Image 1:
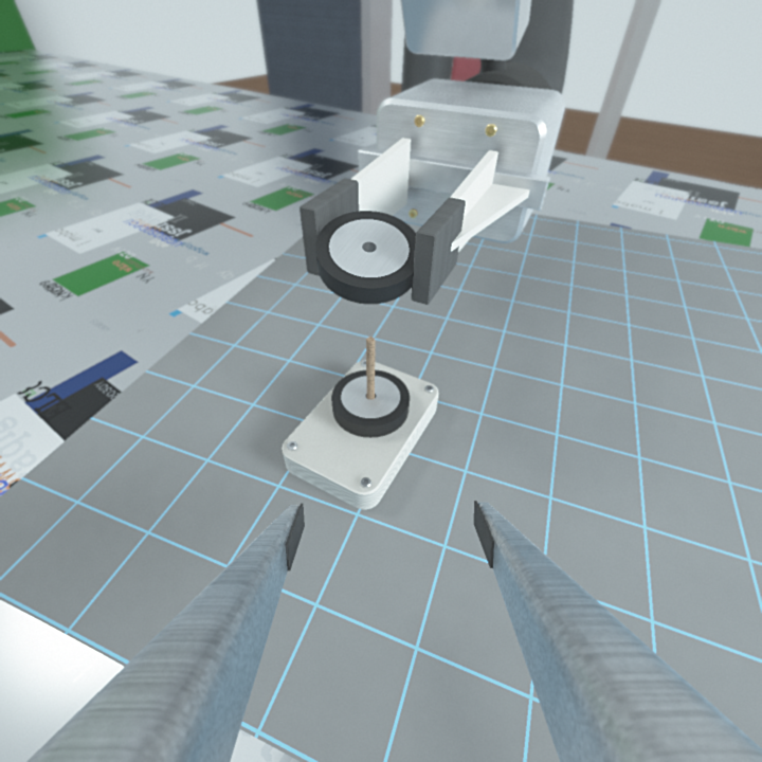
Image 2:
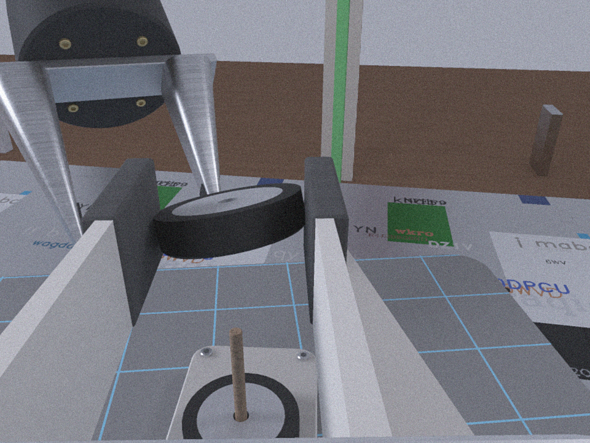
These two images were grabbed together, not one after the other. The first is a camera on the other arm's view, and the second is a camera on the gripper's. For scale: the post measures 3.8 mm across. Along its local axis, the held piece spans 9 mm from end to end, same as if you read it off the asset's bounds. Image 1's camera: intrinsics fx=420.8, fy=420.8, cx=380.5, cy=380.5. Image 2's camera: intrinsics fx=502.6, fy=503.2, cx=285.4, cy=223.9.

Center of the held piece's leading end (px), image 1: [368, 265]
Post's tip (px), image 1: [370, 339]
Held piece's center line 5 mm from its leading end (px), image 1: [368, 255]
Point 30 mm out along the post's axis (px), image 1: [370, 274]
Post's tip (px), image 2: [235, 331]
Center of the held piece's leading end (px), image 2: [235, 235]
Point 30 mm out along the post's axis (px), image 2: [229, 239]
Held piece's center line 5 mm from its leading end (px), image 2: [231, 216]
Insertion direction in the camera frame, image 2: [0.00, 0.88, 0.47]
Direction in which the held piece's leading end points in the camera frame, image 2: [0.18, 0.96, 0.22]
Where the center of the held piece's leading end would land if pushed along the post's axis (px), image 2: [240, 335]
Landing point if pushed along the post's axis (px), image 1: [368, 335]
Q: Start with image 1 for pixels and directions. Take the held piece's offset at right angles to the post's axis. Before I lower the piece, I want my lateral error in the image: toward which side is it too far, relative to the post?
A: The left.
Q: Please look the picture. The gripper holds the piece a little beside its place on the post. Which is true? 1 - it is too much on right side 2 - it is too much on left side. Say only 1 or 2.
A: 2
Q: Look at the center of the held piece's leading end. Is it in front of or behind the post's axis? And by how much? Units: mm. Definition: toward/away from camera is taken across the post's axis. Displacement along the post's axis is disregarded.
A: Behind, 2.3 mm
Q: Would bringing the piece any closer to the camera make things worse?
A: No
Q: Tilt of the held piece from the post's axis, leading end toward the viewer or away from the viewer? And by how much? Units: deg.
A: Away, 17°
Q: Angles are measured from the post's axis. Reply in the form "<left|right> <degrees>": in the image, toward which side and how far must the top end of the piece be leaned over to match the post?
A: left 2
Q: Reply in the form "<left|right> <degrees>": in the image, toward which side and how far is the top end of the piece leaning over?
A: right 2
